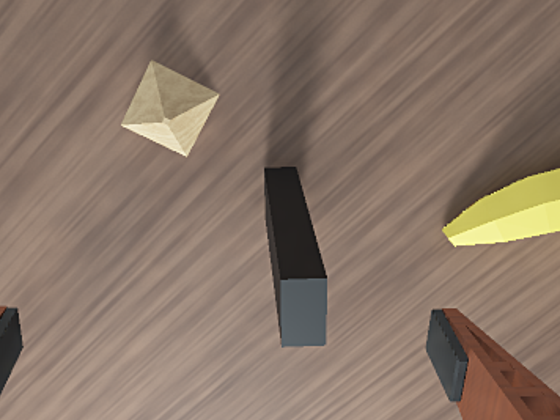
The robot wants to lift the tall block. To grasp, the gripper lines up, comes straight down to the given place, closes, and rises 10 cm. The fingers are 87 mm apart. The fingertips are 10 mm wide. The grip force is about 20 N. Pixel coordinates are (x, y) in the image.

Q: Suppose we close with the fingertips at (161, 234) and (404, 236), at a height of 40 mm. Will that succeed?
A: Yes.
